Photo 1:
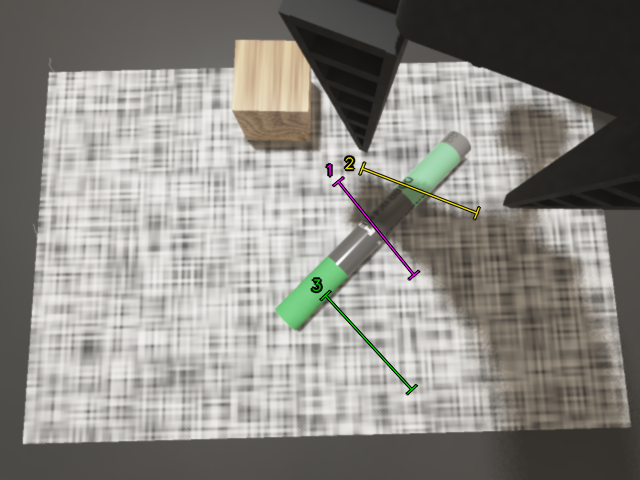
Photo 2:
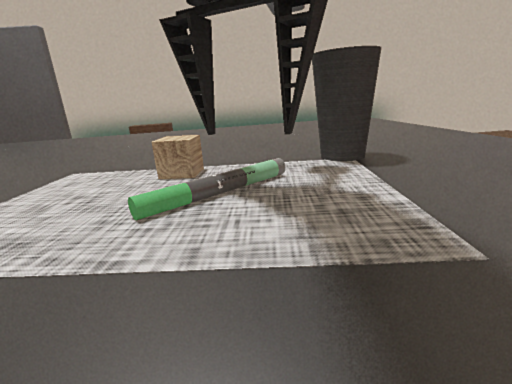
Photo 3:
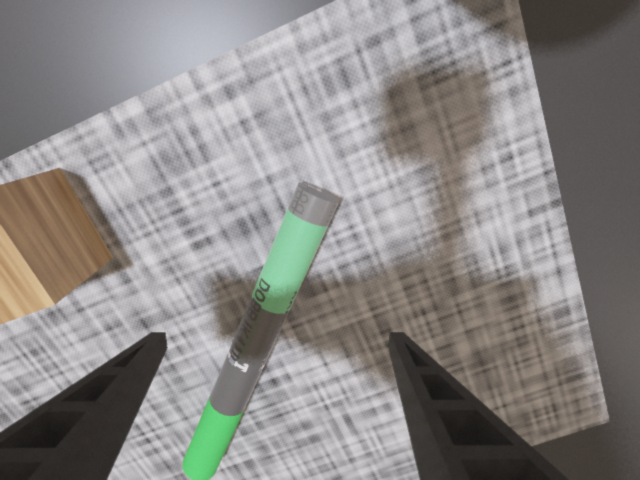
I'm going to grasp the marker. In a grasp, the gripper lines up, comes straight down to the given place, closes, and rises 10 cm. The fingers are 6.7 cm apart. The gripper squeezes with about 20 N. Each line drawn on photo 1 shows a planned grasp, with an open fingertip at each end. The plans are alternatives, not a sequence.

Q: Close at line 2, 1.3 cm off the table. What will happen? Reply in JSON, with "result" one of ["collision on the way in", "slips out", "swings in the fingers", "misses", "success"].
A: {"result": "slips out"}

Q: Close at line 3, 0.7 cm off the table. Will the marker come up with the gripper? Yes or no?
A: No
